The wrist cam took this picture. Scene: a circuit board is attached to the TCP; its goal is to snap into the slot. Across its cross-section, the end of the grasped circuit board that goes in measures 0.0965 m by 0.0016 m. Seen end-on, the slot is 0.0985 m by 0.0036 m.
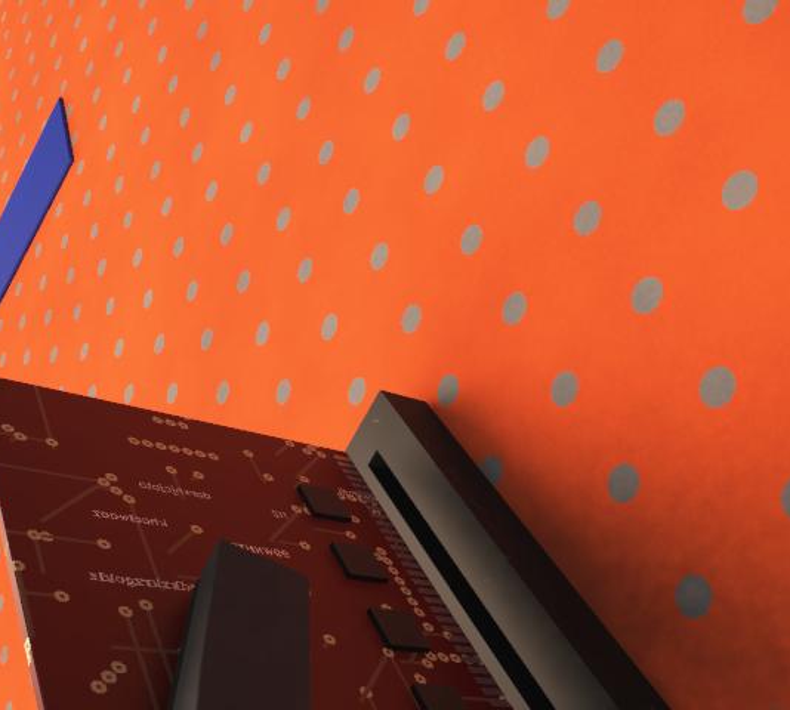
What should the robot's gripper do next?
It's lined up and straight, so push it straight in.
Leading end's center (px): [472, 653]
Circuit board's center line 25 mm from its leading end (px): [332, 640]
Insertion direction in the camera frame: [0.80, 0.22, 0.56]
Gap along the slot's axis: 6.9 mm
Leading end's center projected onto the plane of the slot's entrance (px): [507, 656]
